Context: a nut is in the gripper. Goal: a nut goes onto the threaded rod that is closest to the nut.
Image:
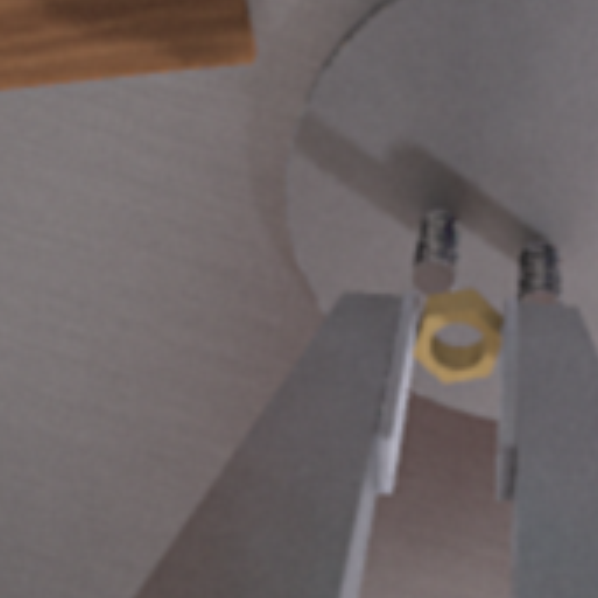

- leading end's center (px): (459, 323)
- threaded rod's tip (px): (434, 279)
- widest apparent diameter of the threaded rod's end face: 46 px
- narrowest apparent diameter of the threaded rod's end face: 38 px
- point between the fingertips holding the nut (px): (459, 319)
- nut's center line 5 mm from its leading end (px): (458, 346)
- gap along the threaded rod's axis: 10 mm
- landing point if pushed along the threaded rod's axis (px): (463, 280)
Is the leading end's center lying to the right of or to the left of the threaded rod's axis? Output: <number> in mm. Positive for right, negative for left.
4
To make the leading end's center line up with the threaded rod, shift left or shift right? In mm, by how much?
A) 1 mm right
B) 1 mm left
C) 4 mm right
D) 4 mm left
D
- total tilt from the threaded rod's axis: 1.7 deg
